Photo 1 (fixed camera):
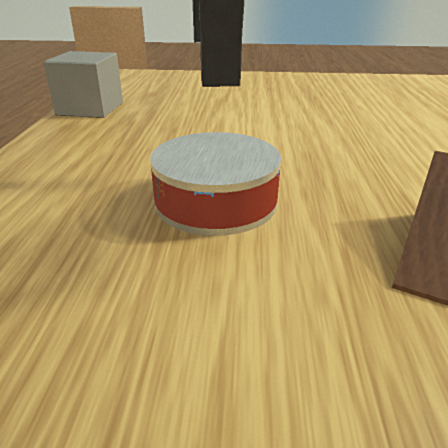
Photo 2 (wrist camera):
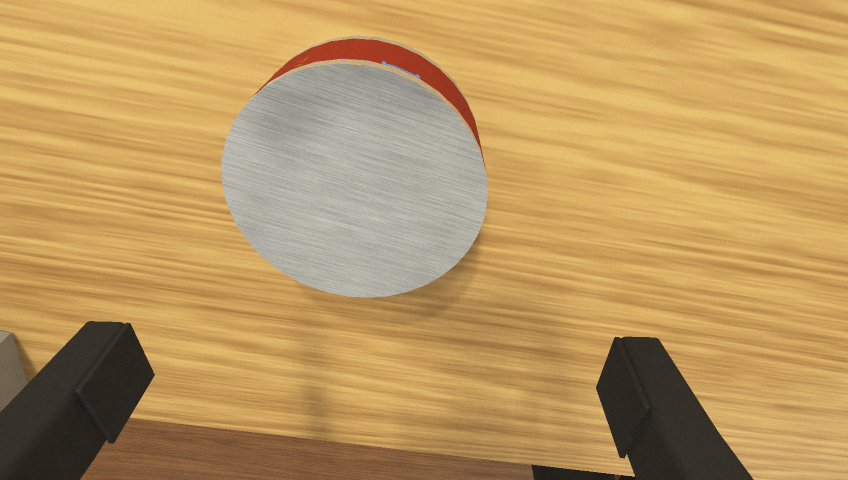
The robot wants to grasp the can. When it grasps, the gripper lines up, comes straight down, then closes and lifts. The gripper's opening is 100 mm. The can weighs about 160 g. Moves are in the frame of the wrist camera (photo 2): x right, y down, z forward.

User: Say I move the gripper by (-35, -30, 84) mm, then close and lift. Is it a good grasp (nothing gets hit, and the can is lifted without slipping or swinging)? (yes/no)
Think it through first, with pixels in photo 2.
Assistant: Open fingertips: (183, 224) and (434, 231)
Their height above the table: 12 mm
Way in: a finger hits the can at (438, 249).
Answer: no

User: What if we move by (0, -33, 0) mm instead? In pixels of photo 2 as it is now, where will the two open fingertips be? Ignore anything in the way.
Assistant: (143, 195) and (604, 208)

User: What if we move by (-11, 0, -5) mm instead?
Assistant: (76, 354) and (559, 368)

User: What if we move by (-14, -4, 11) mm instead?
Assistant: (113, 320) and (530, 332)

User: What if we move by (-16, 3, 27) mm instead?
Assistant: (145, 335) and (508, 346)

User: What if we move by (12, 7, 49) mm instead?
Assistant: (271, 335) and (582, 344)

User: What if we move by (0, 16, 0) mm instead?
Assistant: (143, 423) and (604, 436)

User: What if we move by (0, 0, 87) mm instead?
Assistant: (273, 298) and (520, 306)
